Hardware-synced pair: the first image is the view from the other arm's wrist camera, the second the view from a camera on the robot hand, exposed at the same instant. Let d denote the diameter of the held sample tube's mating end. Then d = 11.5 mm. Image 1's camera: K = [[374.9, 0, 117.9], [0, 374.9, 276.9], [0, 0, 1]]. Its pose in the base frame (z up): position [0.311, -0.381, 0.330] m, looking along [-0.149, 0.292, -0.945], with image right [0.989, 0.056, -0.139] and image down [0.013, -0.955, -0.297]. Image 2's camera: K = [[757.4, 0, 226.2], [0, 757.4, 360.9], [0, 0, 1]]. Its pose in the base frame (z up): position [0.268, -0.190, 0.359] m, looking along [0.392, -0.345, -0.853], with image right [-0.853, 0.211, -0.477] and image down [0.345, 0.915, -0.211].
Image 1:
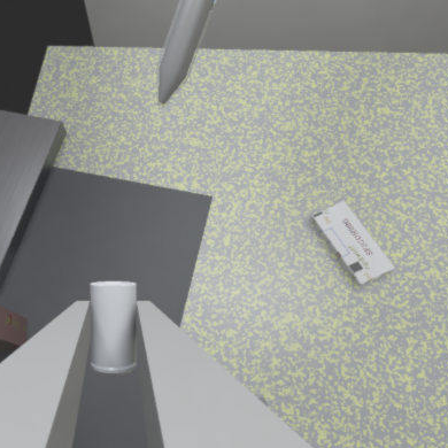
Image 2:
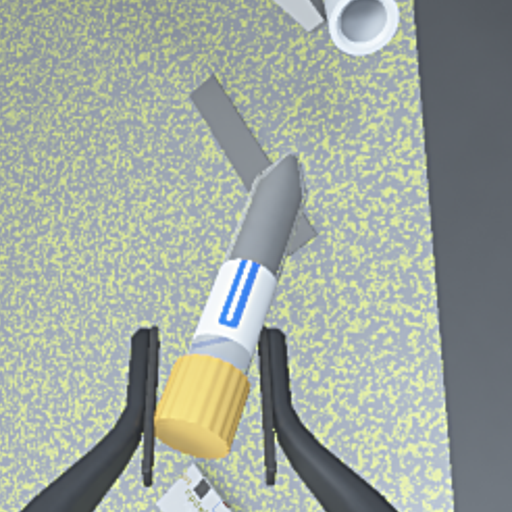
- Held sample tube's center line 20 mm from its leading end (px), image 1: x=181, y=46
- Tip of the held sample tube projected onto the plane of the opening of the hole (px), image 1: x=159, y=288
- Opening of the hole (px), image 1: x=113, y=283
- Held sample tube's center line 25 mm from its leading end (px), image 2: x=261, y=242

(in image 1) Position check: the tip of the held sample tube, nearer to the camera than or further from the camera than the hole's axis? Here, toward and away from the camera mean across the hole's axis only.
Nearer

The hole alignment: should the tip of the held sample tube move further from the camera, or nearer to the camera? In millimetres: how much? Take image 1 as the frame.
16.8 mm further

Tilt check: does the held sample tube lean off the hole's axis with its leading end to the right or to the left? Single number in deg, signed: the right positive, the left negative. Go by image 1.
-20

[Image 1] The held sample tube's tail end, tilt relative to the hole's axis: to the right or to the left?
Right
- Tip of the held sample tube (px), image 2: x=293, y=156
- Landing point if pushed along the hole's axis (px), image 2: x=275, y=14
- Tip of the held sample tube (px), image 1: x=160, y=104
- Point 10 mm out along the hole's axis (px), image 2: x=369, y=40

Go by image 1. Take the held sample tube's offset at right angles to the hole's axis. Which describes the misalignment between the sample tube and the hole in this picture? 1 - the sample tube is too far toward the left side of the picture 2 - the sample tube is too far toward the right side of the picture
2

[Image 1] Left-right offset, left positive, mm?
-17.8 mm
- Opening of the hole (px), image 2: x=364, y=22

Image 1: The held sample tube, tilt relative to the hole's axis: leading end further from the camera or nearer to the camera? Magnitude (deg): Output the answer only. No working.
4° further

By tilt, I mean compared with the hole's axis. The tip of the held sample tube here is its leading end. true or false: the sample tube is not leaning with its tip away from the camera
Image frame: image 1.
false
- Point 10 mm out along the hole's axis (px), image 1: x=113, y=259
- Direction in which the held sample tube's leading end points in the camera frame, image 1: [-0.34, 0.93, 0.16]
